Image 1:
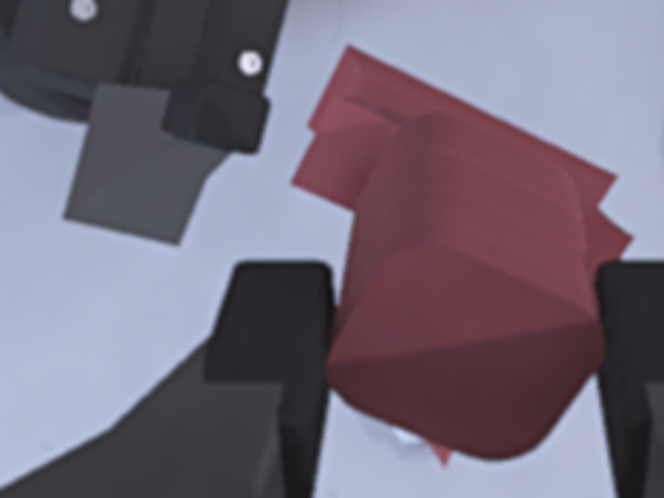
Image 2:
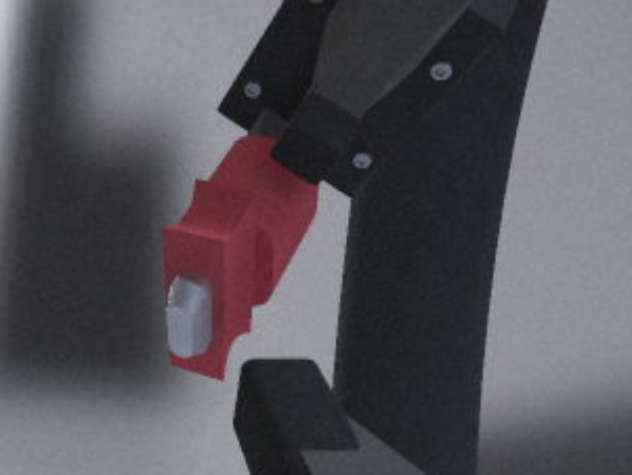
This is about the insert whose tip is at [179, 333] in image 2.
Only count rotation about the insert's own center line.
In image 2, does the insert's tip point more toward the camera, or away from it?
Toward
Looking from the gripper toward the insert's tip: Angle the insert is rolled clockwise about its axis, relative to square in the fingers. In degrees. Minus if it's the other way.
28
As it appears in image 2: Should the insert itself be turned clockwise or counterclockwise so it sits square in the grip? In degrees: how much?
28 degrees clockwise
